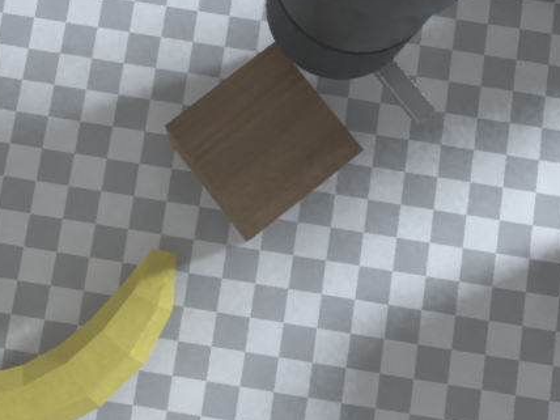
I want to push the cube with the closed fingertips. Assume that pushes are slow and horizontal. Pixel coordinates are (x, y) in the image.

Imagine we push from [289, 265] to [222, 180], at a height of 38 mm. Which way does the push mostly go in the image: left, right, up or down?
up

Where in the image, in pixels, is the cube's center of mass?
[260, 146]

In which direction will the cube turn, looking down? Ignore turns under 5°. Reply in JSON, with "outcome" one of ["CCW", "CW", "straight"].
{"outcome": "CW"}
